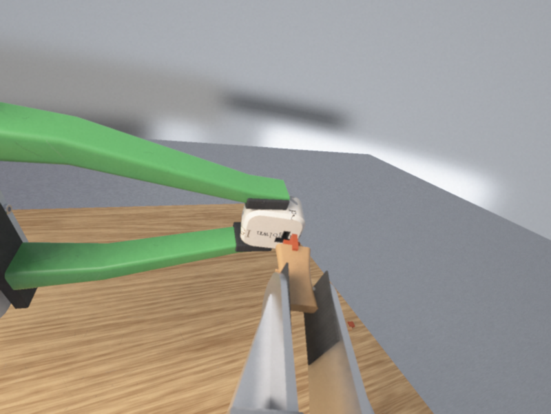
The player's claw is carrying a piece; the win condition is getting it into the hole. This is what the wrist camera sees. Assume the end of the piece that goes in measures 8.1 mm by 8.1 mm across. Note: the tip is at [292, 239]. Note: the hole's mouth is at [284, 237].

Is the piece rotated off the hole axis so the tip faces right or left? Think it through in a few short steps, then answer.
Tip at [292, 239]
30 mm back along its center line: [296, 298]
If it were straight, that would be at [300, 298]
The difference has a component of 4.2 px left
At about 2.58 px/mm, that's 4.2 / 2.58 = 1.6 mm
Its rear end leans asin(1.6 / 30) = 3° that way, so its tip points right
Answer: right
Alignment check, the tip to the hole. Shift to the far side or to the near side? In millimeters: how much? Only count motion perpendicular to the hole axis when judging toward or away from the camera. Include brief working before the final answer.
Tip at [292, 239], hole at [284, 237]
Gap along the axis ≈ 8.1 mm
Pushed straight in, it lands at [290, 226]
Its miss has a component of 9.7 px to the near side
Scale that way ≈ 1.33 px/mm
Offset = 9.7 / 1.33 = 7.3 mm
Answer: 7.3 mm to the far side
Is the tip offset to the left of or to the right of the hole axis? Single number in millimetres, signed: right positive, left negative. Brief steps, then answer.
Tip at [292, 239], hole at [284, 237]
Gap along the axis ≈ 8.1 mm
Pushed straight in, it lands at [290, 226]
Its miss has a component of 7.1 px right
Scale that way ≈ 1.98 px/mm
Offset = 7.1 / 1.98 = 3.6 mm
Answer: 3.6
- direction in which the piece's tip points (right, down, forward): [0.00, -0.66, 0.75]
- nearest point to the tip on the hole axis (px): [286, 249]
